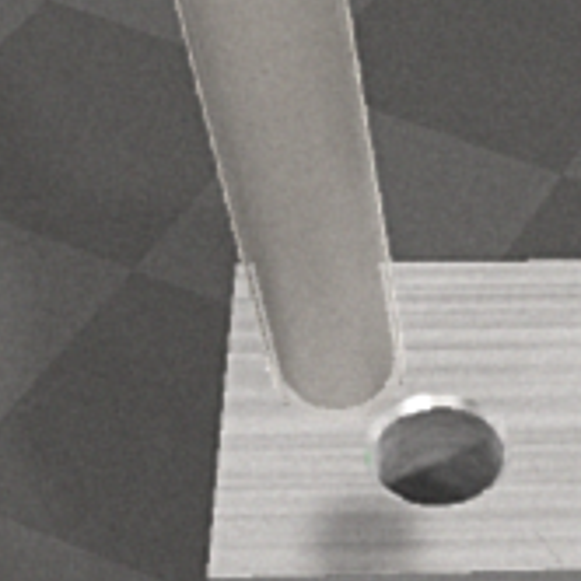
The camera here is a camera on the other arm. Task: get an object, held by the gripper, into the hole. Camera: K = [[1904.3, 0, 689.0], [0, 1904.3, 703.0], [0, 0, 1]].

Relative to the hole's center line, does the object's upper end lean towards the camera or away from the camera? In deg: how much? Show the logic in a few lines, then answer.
If it were straight, the object would be seen about 44° from end-on
It's seen about 42° from end-on
Its upper end leans 44 - 42 = 2° towards the camera, so its tip points away from the camera
Answer: Towards, 2°

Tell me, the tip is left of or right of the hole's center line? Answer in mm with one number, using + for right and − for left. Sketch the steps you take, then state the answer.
Tip at (340, 376), hole at (438, 449)
Gap along the axis ≈ 9.5 mm
Pushed straight in, it lands at (353, 460)
Its miss has a component of 85.6 px left
Scale that way ≈ 12.73 px/mm
Offset = 85.6 / 12.73 = 6.7 mm
Answer: -6.7

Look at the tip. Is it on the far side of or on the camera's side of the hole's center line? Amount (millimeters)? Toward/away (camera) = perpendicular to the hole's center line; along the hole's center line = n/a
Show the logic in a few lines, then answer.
Tip at (340, 376), hole at (438, 449)
Gap along the axis ≈ 9.5 mm
Pushed straight in, it lands at (353, 460)
Its miss has a component of 1.5 px towards the camera
Scale that way ≈ 9.57 px/mm
Offset = 1.5 / 9.57 = 0.2 mm
Answer: Camera's side, 0.2 mm

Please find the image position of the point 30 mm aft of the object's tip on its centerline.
(273, 52)

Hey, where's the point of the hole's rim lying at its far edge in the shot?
(431, 401)

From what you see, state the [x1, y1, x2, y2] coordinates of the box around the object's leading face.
[280, 331, 400, 423]

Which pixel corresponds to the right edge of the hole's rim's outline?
(503, 443)

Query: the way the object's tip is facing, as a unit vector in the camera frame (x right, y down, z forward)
[-0.02, 0.52, 0.86]

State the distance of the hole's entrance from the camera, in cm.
15.4 cm

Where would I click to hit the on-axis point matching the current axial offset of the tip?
(430, 366)

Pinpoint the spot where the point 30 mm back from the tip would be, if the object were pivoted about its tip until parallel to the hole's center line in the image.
(289, 38)
